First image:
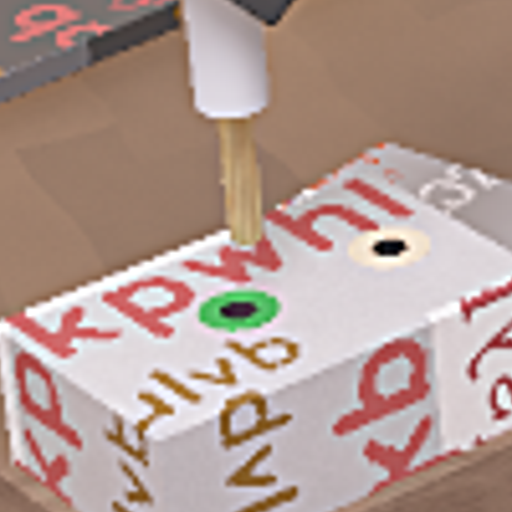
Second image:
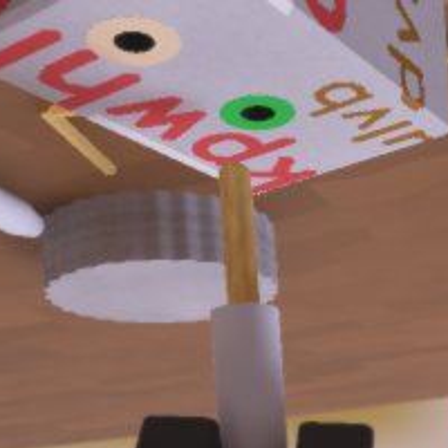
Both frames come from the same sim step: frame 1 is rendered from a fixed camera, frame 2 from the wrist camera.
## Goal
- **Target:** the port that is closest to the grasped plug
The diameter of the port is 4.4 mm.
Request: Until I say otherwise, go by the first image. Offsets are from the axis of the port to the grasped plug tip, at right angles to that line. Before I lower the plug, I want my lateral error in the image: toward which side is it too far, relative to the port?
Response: The right.
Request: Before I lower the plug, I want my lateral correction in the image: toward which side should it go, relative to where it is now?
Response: The left.
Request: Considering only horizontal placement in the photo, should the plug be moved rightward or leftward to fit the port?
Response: It should be moved leftward.
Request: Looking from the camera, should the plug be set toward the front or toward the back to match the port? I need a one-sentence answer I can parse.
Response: It should be set toward the front.
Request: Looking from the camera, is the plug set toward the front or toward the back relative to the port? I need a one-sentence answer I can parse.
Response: It is set toward the back.
